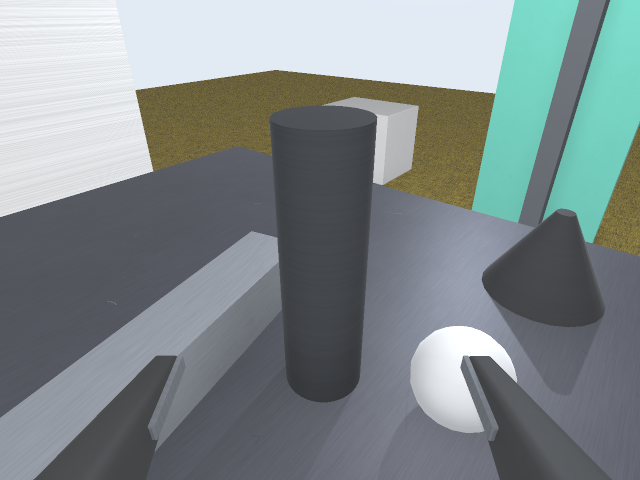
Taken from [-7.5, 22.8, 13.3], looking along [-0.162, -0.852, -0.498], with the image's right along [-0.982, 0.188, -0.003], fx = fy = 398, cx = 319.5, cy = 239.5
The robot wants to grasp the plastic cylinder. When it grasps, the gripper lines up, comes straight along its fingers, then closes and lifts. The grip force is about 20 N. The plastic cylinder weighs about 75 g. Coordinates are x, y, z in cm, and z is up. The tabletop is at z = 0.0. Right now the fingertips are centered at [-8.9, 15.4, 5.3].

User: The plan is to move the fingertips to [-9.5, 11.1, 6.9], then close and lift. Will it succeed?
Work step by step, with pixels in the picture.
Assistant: Open fingertips: [207, 230] and [423, 230]
Their height above the table: 6.9 cm
Way in: clear.
The fingers overlap it by 1.5 cm from their tips.
Width at the pads: 3.0 cm
Once gripped, the pads press on it about 5° from head-on.
Weight: about 75 g
Center of mass: [323, 267]
The pads can hold that.
Answer: Yes

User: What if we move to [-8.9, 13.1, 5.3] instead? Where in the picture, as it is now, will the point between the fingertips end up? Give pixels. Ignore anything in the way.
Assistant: [308, 305]

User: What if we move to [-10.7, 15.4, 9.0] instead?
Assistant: [397, 231]
